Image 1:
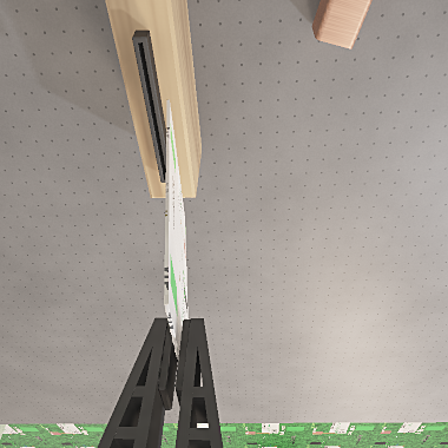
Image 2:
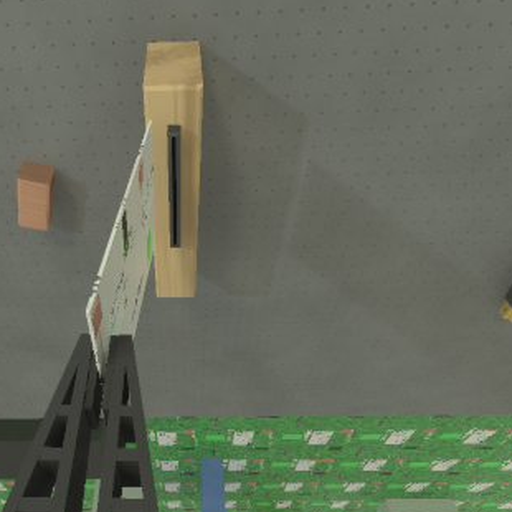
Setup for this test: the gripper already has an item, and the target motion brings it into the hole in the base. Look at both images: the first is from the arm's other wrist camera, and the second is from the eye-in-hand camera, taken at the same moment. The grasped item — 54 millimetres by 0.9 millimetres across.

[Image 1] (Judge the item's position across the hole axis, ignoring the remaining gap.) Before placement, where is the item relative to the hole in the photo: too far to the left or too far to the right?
It's too far to the right.
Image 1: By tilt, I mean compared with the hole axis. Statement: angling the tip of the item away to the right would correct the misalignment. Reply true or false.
true
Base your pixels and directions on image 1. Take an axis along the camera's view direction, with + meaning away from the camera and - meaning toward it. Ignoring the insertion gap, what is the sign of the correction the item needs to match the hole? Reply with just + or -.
-
